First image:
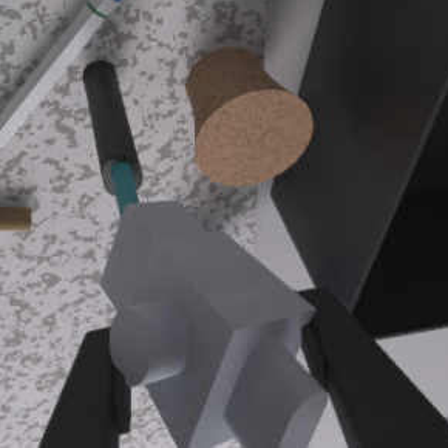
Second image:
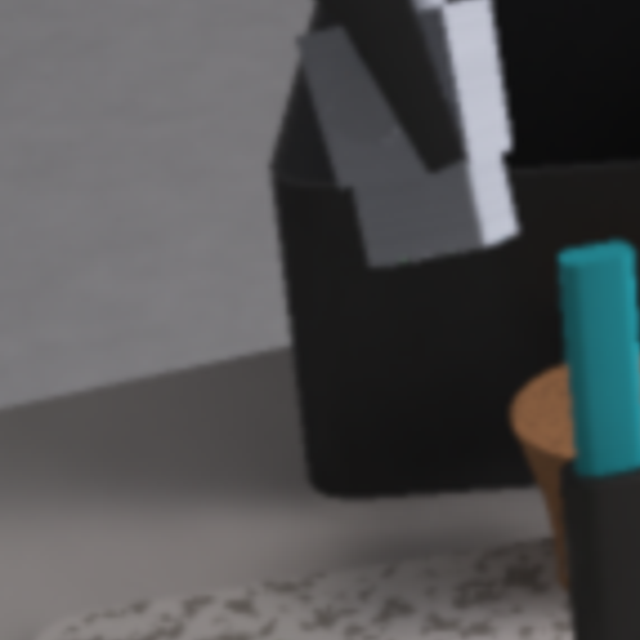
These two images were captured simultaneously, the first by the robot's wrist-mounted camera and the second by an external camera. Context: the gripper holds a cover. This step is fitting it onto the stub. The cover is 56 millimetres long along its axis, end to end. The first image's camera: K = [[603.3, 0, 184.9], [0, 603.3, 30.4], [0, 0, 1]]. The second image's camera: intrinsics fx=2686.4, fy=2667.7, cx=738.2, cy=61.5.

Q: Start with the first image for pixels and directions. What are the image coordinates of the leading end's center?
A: [139, 241]
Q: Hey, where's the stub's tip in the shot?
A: [148, 289]
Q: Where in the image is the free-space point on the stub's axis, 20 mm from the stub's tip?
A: [163, 359]
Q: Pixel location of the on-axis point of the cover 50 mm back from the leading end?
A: [276, 412]
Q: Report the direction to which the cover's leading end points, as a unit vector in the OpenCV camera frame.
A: [-0.55, -0.35, 0.75]
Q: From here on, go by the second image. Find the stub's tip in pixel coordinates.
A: [595, 253]
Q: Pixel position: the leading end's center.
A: [444, 250]
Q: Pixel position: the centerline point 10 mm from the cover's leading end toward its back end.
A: [432, 195]
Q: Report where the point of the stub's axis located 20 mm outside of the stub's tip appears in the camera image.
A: [587, 152]
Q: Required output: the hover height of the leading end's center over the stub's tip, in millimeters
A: 5.4 mm
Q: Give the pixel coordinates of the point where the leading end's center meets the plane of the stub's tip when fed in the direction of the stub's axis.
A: [447, 277]
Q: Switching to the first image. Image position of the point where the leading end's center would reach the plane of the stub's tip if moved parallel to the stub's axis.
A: [135, 224]
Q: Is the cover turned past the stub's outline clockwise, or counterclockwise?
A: clockwise
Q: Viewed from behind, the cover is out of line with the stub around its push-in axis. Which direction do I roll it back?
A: Counterclockwise
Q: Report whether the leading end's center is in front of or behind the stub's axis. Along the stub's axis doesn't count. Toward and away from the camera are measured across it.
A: in front
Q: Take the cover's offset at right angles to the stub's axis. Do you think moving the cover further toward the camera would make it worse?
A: Yes
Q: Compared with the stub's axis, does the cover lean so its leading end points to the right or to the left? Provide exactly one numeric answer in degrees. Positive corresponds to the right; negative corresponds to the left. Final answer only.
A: -19.9
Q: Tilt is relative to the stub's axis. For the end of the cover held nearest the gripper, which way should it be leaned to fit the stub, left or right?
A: left
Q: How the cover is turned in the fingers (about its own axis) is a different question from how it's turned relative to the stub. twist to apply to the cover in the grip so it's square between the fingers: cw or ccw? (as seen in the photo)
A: ccw
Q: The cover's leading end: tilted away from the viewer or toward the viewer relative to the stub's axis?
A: away
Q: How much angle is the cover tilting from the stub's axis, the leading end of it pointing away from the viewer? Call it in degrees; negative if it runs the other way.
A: 3.9
